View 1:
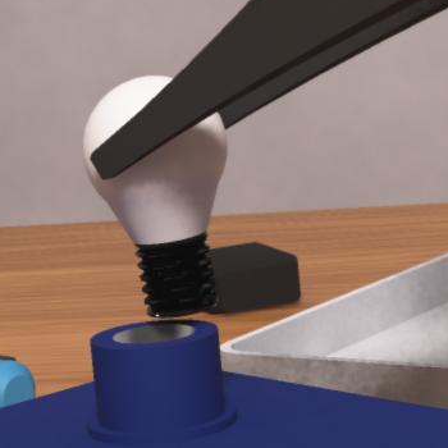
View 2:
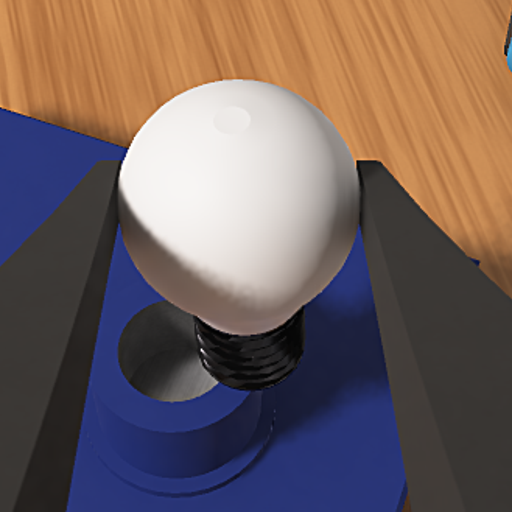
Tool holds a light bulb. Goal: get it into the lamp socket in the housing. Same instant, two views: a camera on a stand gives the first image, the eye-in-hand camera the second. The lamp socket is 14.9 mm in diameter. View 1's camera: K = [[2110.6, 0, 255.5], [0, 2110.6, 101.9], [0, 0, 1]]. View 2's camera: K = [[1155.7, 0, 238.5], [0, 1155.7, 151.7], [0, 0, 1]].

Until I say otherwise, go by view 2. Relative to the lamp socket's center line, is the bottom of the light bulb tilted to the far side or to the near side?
Near side
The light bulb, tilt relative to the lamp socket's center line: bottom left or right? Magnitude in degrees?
Right, 3 deg
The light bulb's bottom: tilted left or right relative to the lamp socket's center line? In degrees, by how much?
Right, 3 deg
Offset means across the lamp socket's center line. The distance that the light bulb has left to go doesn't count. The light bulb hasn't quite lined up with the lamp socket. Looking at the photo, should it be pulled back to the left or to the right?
It should be pulled back to the left.
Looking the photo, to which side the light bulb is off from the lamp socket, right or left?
Right
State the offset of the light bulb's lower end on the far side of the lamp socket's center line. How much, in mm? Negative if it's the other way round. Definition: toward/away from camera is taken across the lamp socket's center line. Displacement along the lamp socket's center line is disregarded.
-1.2
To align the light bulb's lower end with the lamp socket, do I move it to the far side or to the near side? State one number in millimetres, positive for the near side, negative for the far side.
-1.2
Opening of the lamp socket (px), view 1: (153, 333)
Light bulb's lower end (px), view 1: (182, 308)
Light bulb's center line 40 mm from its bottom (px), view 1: (146, 95)
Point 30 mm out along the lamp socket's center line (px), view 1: (138, 168)
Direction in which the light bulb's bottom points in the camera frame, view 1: [0.16, 0.98, 0.13]
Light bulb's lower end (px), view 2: (251, 345)
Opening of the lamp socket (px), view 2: (174, 349)
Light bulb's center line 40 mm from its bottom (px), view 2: (233, 141)
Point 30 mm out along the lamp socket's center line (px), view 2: (162, 219)
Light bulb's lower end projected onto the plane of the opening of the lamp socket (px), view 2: (251, 354)
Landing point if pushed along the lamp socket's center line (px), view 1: (183, 321)
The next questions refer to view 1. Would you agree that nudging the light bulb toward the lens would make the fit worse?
No
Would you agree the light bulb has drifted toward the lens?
No
